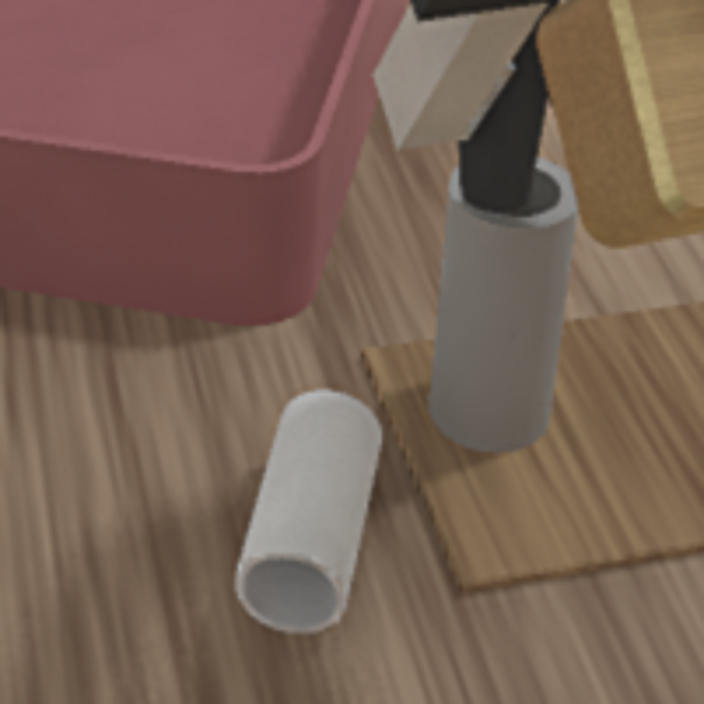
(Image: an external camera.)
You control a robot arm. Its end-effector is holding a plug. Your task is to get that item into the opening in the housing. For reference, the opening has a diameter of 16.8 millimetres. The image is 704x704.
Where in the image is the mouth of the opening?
(514, 189)

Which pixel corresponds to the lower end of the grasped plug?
(495, 191)

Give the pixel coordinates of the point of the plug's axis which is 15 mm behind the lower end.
(500, 120)

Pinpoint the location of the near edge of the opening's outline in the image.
(511, 216)

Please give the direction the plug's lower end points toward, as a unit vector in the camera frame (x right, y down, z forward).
[0.01, 0.85, 0.52]

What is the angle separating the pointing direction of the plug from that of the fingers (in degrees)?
32

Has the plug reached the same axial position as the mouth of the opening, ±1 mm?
no

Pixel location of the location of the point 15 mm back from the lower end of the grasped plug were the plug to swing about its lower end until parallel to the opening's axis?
(503, 119)

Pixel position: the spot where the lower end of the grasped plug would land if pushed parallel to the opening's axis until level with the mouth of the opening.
(493, 215)

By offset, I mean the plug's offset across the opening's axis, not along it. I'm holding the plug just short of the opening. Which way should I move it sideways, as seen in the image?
Right.

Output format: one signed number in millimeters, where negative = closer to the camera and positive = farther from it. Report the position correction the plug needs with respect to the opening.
8.7

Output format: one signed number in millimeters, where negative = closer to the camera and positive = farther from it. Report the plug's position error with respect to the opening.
-8.7

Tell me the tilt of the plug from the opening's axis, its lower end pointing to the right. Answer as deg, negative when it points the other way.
+2
